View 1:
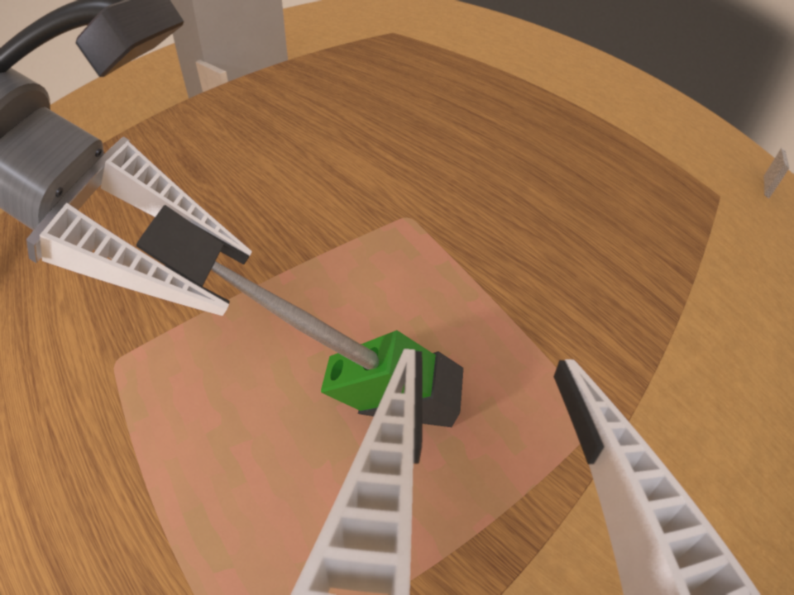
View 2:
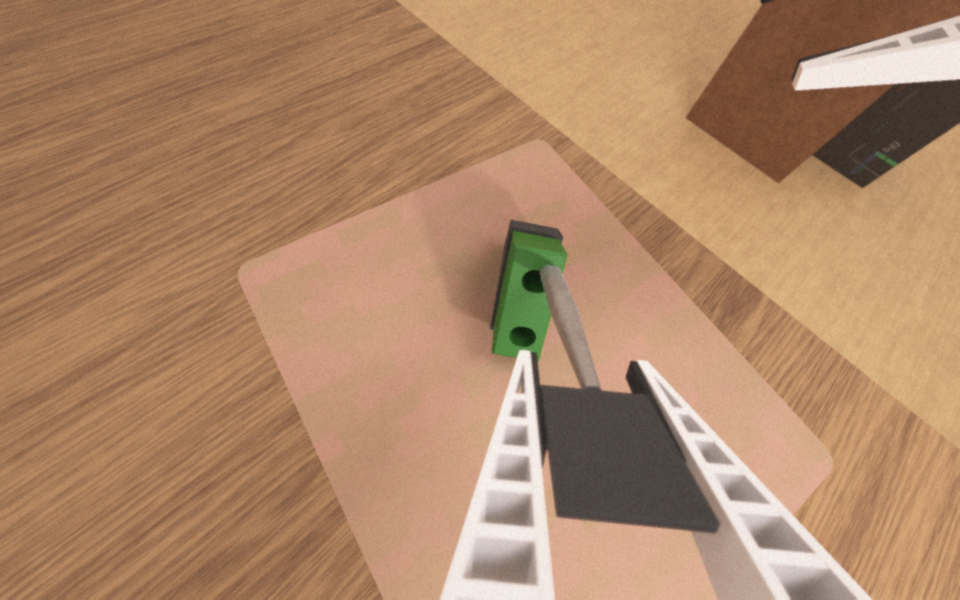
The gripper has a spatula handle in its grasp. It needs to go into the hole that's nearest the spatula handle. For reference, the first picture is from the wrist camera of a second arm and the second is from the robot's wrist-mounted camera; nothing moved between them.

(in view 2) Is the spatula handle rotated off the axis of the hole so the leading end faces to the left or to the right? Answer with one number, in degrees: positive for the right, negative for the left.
0.0

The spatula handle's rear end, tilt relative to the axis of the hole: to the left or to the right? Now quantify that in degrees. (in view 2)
0.0°

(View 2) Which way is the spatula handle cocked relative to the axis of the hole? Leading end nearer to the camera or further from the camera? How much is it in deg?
0.0°

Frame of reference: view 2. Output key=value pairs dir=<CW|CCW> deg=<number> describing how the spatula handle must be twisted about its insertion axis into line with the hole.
dir=CW deg=5.7

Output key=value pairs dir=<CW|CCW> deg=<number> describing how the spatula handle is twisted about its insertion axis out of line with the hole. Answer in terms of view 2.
dir=CCW deg=5.7

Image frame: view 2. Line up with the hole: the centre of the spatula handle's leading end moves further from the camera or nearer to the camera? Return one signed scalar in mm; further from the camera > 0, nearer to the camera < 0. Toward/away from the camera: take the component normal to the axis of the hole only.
+4.5

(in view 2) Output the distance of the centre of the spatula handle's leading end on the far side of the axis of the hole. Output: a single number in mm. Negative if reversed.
-4.5
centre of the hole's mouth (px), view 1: (370, 358)
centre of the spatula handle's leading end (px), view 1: (375, 363)
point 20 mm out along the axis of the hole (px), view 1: (347, 345)
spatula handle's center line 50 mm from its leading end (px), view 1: (312, 326)
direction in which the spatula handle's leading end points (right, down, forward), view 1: [0.70, 0.50, 0.51]
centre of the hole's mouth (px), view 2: (535, 281)
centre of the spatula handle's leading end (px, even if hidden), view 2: (549, 271)
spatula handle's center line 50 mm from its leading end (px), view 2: (561, 303)
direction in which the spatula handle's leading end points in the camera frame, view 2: [0.05, -0.37, 0.93]
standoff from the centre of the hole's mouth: 1.4 mm
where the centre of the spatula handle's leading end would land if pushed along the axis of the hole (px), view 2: (549, 270)
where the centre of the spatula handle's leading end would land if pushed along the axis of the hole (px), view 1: (377, 364)
